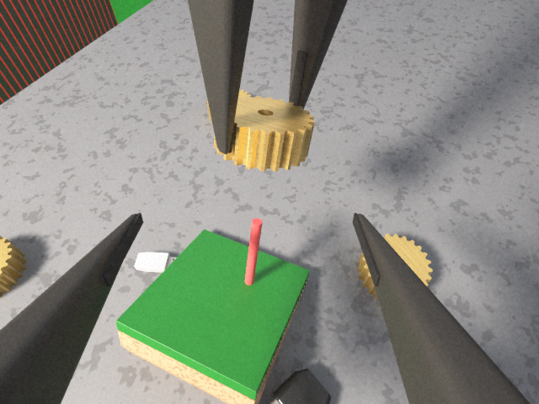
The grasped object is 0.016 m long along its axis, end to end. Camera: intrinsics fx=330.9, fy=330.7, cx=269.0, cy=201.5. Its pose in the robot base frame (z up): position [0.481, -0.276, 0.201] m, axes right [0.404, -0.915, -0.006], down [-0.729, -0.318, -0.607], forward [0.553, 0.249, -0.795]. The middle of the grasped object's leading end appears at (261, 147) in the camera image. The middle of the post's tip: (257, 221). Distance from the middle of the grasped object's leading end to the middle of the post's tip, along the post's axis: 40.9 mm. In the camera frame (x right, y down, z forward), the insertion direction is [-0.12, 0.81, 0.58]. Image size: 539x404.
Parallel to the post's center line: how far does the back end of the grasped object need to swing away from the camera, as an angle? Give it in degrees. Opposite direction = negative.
0
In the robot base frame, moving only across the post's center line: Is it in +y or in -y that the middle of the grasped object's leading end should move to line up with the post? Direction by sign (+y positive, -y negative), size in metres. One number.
-0.003
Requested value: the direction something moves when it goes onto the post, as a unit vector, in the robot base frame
[-0.32, 0.00, -0.95]
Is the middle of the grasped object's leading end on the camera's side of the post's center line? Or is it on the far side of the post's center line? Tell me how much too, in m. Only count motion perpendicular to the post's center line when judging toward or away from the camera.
far side, 0.002 m
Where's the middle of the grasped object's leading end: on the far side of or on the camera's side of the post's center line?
far side
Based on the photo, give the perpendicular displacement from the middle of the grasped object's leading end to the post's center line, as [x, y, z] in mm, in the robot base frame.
[-0.8, -3.1, 0.3]
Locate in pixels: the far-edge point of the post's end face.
(257, 218)
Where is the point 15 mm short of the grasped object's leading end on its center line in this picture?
(265, 115)
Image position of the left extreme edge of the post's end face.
(252, 220)
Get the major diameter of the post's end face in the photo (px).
10 px
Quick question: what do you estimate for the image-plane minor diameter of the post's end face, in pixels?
6 px
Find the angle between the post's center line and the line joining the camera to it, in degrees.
51 deg
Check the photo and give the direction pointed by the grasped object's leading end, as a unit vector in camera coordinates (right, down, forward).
[-0.12, 0.81, 0.58]
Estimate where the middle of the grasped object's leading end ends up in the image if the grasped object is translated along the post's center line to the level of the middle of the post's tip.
(252, 218)
